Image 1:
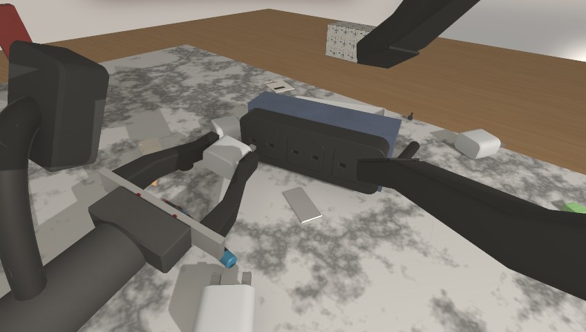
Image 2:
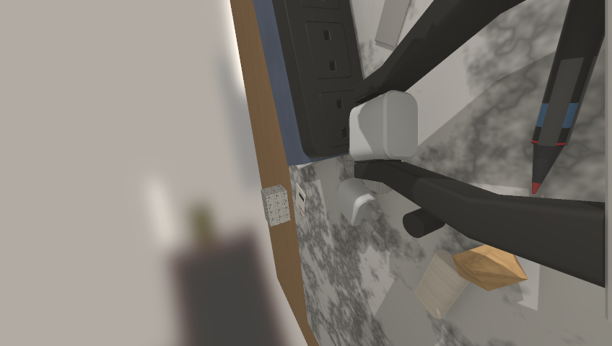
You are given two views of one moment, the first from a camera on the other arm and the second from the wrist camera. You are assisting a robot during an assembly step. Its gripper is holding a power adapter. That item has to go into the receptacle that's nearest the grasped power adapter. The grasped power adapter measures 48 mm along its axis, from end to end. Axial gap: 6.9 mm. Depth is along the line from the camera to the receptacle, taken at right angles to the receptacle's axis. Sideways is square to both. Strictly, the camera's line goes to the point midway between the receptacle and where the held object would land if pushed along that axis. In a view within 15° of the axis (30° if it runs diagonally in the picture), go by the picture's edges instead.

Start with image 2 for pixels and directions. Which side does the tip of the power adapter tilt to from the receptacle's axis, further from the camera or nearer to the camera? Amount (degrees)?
0 degrees
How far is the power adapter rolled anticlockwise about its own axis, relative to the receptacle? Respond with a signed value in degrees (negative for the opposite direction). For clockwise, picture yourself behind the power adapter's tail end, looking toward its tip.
-13
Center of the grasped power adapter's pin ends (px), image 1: [245, 141]
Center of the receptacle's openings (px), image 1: [261, 143]
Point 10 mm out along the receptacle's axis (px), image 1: [256, 147]
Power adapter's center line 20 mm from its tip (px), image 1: [234, 151]
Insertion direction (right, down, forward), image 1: [0.43, -0.54, 0.73]
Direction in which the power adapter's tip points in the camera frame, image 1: [0.43, -0.54, 0.73]
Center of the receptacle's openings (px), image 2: [342, 118]
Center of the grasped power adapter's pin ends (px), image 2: [350, 138]
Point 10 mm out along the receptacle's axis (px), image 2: [350, 115]
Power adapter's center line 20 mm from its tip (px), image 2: [368, 133]
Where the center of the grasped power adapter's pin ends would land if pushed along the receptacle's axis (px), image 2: [345, 139]
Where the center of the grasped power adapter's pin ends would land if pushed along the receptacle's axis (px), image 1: [248, 138]
